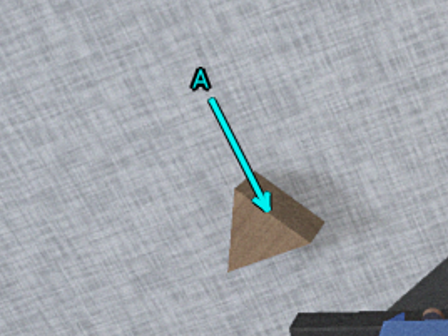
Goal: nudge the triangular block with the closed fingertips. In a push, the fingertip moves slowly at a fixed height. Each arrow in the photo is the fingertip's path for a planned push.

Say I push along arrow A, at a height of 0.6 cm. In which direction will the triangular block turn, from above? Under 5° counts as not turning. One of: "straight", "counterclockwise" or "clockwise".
straight

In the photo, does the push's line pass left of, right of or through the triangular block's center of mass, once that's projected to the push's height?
Through it

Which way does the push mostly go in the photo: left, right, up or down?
down

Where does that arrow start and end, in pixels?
From (211, 100) to (267, 208)
